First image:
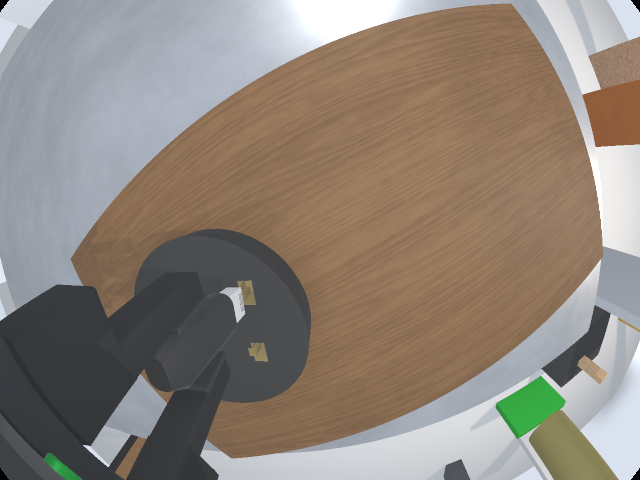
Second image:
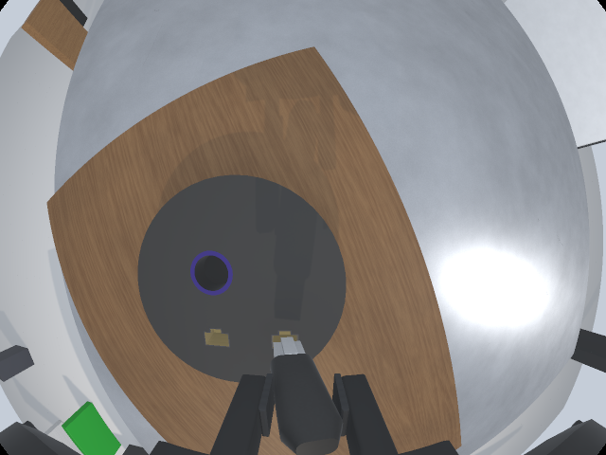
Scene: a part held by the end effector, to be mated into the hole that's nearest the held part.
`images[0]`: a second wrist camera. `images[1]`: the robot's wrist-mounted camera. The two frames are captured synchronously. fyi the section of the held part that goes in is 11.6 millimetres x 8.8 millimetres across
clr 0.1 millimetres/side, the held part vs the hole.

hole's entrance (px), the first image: [246, 293]
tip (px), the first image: [236, 300]
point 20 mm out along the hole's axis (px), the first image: [231, 313]
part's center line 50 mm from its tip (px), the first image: [168, 363]
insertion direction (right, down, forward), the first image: [0.02, -0.19, 0.98]
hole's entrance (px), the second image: [285, 341]
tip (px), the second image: [286, 347]
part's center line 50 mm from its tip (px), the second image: [312, 433]
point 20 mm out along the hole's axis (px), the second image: [285, 363]
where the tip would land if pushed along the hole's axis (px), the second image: [286, 338]
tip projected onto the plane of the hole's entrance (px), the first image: [242, 291]
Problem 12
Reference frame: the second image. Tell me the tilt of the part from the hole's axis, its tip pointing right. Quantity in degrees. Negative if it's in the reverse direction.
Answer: -6
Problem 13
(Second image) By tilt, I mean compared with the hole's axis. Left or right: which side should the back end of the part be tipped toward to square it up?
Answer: Left
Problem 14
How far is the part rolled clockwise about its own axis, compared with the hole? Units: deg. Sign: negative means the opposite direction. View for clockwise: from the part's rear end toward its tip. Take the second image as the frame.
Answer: 0
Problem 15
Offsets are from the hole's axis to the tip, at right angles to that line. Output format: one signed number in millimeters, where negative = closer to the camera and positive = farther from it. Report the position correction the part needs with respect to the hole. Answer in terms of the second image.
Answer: 2
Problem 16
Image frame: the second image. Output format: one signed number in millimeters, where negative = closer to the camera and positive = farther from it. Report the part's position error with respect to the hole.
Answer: -2
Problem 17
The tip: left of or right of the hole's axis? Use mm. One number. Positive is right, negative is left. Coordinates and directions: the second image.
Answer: 1
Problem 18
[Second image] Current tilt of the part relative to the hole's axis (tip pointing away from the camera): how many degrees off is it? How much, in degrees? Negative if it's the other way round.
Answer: 1
